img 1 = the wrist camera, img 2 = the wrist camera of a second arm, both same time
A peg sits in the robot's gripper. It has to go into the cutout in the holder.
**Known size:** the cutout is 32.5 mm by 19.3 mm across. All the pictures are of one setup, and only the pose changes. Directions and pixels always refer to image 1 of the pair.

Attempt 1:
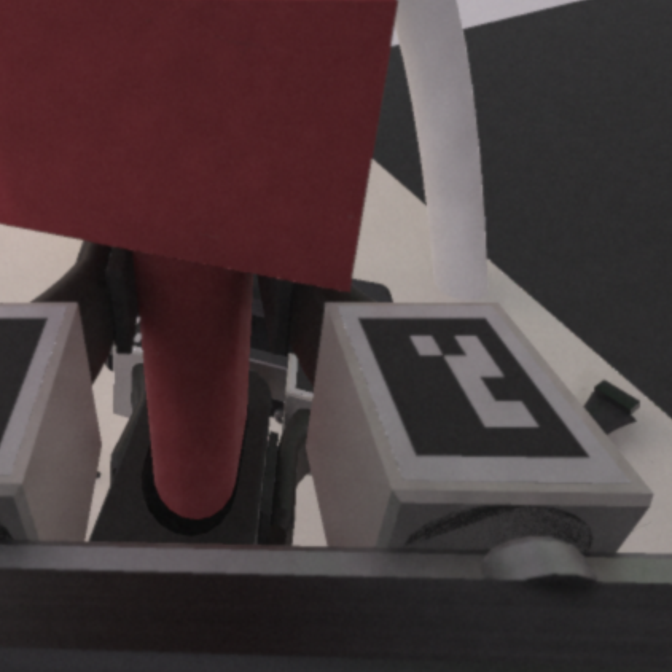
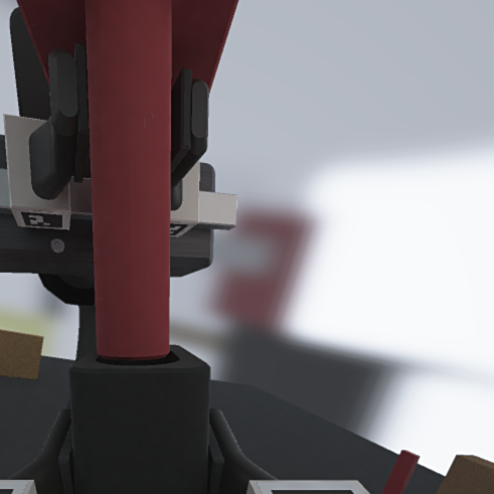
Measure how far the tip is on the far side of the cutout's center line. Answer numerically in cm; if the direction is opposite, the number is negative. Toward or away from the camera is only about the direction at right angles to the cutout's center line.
0.03
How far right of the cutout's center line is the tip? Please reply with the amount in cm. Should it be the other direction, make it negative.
0.11
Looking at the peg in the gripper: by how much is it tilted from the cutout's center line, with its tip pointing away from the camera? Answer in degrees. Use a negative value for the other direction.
0
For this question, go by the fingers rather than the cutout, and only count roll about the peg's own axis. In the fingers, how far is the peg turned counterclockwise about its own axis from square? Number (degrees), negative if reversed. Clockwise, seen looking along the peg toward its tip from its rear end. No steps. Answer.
-16
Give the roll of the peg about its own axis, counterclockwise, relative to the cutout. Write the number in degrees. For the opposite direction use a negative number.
0
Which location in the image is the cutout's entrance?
(198, 440)

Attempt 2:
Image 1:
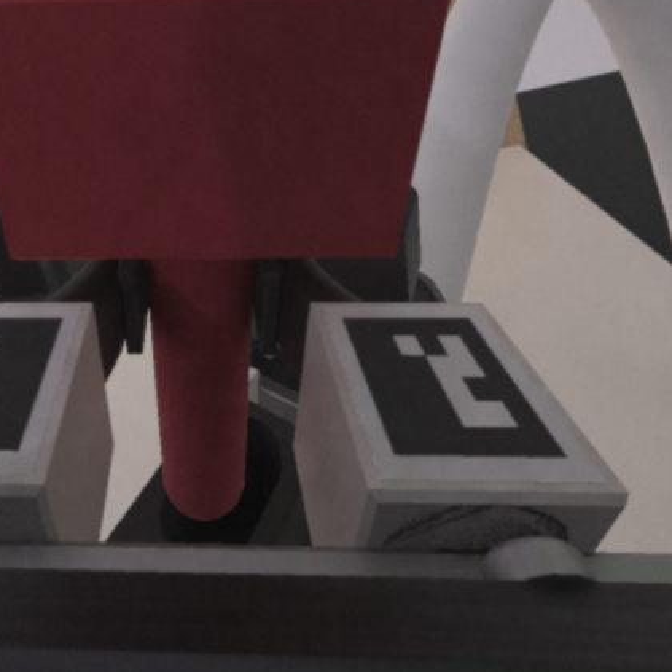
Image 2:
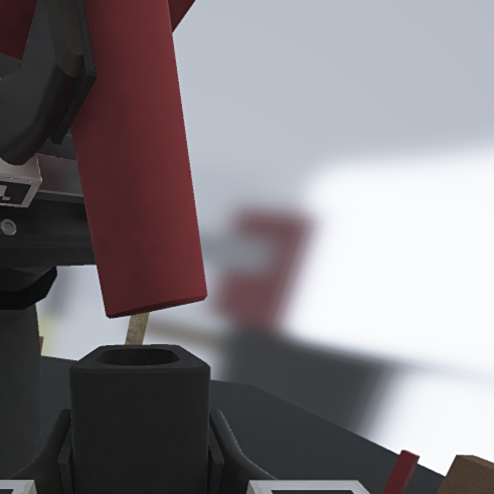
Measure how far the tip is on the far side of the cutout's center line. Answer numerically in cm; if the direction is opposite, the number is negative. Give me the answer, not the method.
0.28
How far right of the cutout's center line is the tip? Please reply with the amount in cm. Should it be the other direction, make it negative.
-0.25
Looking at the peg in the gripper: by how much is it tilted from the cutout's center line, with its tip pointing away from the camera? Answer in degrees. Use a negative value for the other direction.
7
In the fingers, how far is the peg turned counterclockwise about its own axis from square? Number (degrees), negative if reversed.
0
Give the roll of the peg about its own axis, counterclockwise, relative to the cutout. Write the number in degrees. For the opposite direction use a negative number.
36
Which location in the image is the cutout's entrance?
(223, 483)
